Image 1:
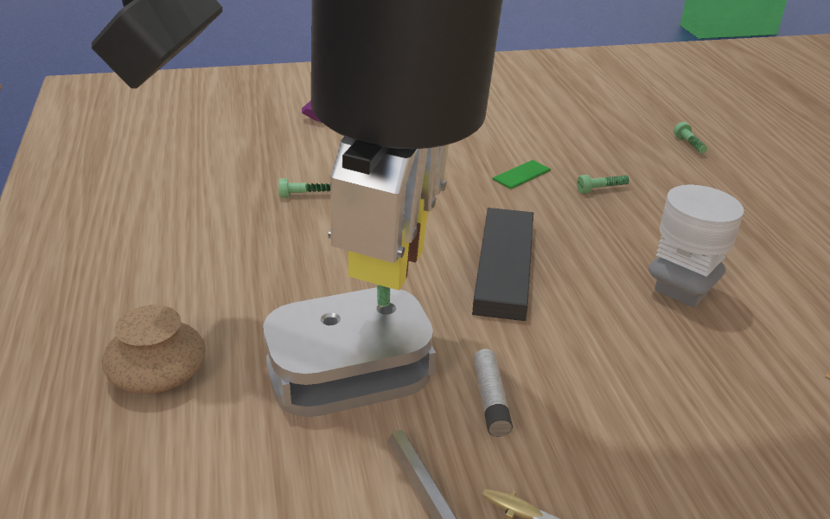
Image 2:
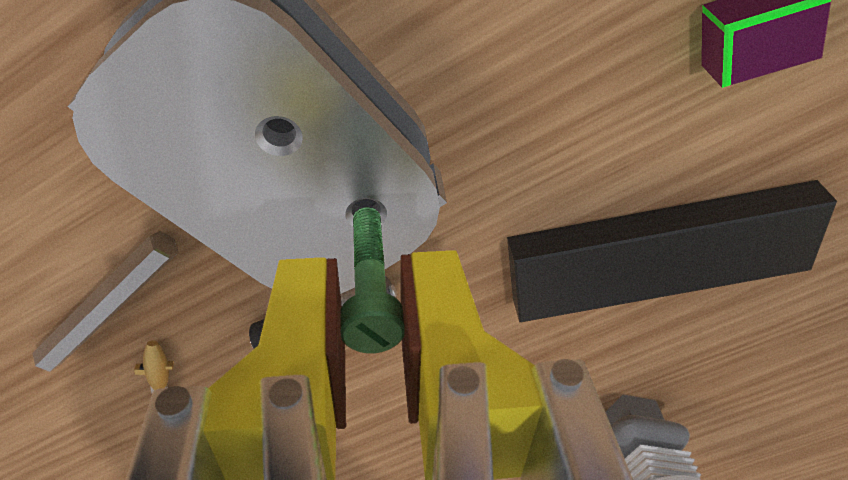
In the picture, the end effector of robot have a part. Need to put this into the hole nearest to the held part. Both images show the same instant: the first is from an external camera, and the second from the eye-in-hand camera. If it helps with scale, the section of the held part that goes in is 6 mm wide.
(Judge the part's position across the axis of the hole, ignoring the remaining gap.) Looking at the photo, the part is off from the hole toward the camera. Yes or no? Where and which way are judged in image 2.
Yes
